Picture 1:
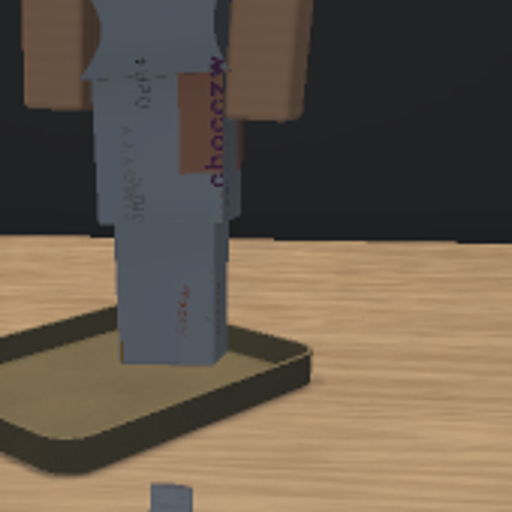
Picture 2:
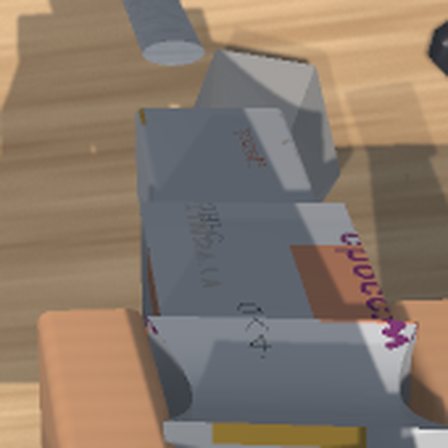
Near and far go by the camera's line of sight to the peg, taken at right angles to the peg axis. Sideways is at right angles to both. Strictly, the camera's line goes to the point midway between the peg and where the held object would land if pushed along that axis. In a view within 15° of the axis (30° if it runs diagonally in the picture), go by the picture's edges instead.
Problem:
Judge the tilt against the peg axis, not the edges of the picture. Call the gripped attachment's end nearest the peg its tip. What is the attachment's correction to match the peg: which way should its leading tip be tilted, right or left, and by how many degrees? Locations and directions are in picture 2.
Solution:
Left, 4.2 degrees

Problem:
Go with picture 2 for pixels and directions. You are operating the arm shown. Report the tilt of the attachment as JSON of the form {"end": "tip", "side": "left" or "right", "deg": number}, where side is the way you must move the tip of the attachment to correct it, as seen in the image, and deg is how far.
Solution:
{"end": "tip", "side": "left", "deg": 4.2}

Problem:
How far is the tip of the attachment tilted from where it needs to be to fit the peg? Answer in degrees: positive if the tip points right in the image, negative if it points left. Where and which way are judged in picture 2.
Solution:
+4.2°

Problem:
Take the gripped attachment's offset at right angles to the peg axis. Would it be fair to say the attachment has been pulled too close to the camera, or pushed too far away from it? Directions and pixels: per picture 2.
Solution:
pushed

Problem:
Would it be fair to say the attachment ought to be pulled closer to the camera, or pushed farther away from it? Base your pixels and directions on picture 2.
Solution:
pulled

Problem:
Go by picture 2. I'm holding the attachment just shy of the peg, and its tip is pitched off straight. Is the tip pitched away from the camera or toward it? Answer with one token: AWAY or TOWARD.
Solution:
TOWARD
